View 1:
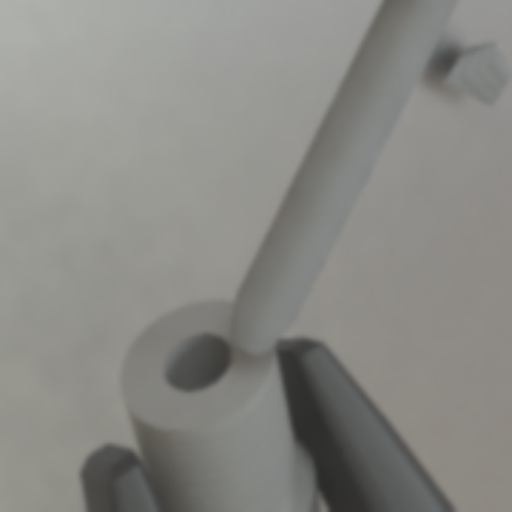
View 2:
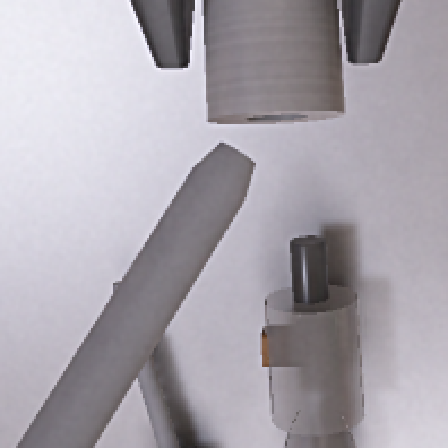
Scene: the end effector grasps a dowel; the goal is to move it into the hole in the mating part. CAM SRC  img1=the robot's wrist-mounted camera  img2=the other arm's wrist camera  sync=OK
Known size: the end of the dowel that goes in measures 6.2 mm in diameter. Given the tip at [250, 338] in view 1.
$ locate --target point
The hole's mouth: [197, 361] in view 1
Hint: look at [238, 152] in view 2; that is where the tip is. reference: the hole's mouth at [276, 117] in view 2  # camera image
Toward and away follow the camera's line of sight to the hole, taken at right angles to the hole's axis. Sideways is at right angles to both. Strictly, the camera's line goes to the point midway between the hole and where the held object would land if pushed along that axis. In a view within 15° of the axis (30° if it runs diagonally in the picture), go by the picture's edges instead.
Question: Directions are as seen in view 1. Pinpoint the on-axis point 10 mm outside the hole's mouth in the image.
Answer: [180, 291]
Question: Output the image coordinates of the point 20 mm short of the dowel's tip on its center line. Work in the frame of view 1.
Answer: [340, 160]
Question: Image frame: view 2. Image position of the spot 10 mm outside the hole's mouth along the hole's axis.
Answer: [281, 214]
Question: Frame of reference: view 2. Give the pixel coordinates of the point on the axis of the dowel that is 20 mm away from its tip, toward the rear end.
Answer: [128, 330]
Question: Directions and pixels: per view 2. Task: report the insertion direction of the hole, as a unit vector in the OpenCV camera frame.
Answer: [-0.05, -0.98, 0.19]
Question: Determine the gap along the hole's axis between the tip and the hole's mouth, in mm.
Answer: 3.7 mm
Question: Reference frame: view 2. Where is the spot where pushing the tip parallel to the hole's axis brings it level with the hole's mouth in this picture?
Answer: [236, 116]
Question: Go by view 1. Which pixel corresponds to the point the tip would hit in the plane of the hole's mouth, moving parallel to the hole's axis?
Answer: [255, 363]
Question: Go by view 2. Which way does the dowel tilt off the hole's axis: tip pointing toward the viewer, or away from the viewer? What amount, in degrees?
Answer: away, 5°
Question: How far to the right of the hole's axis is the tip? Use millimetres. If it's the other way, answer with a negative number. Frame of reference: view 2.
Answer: -4.1
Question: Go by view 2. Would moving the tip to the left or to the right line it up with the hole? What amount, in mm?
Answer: right, 4.1 mm
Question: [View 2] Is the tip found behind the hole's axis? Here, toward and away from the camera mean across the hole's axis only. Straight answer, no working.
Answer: no
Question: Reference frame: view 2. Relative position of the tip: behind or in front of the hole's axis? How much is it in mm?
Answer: in front, 4.0 mm
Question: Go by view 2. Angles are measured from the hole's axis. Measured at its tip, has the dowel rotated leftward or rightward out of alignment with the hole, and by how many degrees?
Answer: Rightward, 34°
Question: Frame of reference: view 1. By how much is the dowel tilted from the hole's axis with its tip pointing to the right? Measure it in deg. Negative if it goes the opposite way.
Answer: -34
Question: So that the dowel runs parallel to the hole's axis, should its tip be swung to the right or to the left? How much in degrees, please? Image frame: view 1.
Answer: right, 34°
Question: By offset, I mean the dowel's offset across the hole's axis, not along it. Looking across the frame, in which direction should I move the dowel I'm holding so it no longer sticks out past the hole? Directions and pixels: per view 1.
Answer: To the left.
